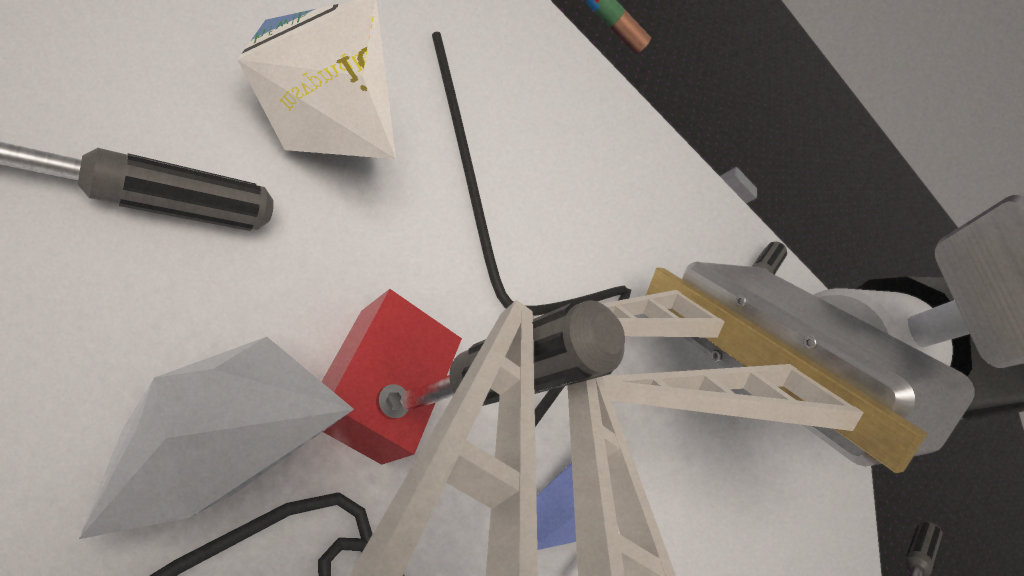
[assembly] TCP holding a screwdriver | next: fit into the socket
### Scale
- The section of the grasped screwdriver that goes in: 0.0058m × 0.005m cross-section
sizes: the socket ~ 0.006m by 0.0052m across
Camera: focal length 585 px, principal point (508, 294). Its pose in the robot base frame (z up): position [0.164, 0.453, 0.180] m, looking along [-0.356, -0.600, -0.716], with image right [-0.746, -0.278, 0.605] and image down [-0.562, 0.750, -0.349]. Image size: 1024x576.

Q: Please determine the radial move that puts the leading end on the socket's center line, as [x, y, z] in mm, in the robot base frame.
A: [2.1, 0.2, 0.0]

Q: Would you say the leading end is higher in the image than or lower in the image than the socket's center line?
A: lower

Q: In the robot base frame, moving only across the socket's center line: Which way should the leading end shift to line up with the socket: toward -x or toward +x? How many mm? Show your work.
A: Move toward the bottom of the picture ≈ -1.6 mm, along [-0.79, 0.61, 0.00]
Move away from the viewer ≈ -1.4 mm, along [-0.61, -0.79, 0.00]
x: -1.6 × -0.79 + -1.4 × -0.61 = 2.1 mm
So: +x, 2.1 mm

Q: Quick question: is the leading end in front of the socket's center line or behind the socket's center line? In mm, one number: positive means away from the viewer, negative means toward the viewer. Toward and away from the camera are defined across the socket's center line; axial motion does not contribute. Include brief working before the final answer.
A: Leading end at (408, 400), socket at (394, 401)
Gap along the axis ≈ 4.7 mm
Pushed straight in, it lands at (400, 404)
Its miss has a component of 4.2 px away from the viewer
Scale that way ≈ 2.98 px/mm
Offset = 4.2 / 2.98 = 1.4 mm
So: 1.4

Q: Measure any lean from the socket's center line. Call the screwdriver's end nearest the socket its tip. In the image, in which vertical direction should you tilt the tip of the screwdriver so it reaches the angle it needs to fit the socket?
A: Down

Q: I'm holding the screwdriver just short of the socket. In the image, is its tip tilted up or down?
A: Up

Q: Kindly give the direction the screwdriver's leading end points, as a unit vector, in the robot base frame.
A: [0.00, -0.08, -1.00]

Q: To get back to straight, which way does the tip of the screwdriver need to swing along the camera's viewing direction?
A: Toward the camera

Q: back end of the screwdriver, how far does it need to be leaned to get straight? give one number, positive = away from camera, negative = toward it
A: +4°

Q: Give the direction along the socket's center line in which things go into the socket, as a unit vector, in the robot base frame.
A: [0.00, 0.00, -1.00]
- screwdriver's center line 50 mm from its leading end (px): (505, 367)
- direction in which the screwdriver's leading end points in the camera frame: [-0.58, 0.29, 0.76]
